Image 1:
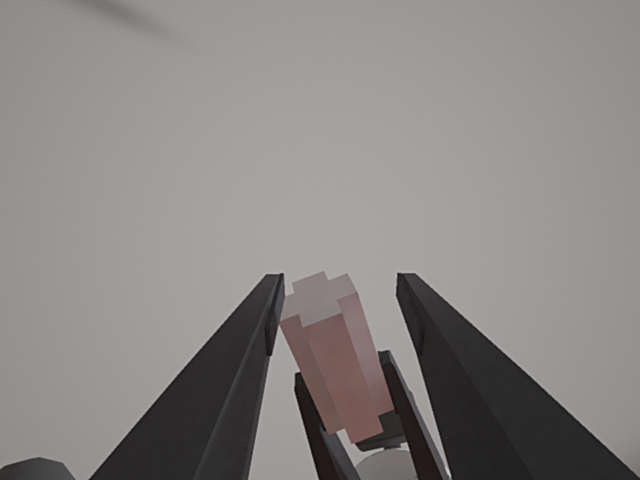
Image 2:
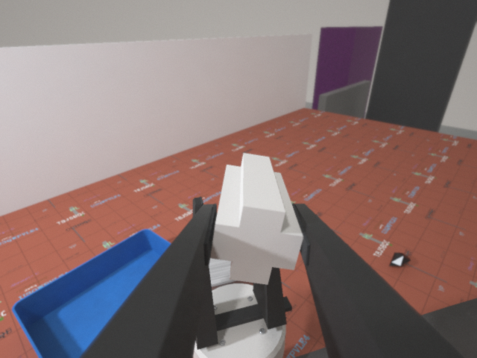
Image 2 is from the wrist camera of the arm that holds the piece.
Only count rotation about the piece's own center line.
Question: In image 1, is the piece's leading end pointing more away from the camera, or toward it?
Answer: toward
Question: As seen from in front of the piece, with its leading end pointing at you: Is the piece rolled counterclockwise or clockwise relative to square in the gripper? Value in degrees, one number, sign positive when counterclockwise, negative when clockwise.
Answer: 10
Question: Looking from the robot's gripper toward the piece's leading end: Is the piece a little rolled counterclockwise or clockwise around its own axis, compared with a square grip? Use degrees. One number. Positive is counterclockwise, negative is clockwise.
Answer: -10
